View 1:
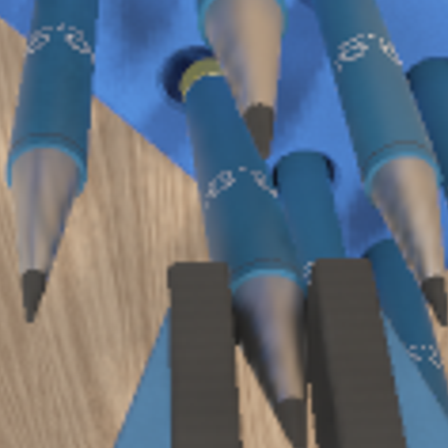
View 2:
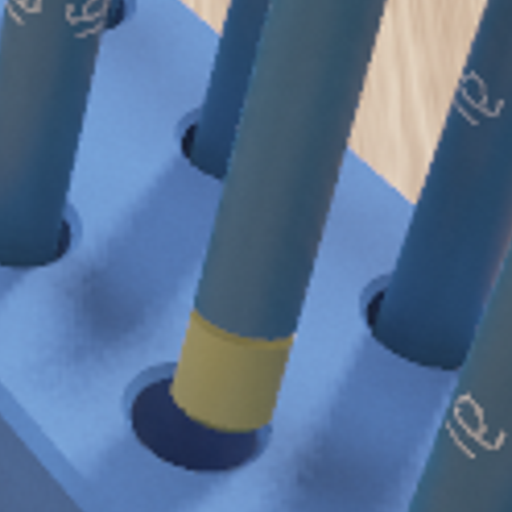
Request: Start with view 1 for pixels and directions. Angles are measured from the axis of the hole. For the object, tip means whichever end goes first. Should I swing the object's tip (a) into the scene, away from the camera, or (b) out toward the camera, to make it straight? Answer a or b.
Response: b

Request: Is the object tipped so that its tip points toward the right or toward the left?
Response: Its tip points toward the left.

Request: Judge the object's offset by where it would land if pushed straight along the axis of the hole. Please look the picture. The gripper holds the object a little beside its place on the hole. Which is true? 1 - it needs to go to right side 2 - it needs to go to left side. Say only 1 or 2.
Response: 2

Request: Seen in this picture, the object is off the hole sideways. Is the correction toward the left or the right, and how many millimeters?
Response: Toward the left, 2.1 mm

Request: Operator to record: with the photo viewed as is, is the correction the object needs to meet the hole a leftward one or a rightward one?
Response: Leftward
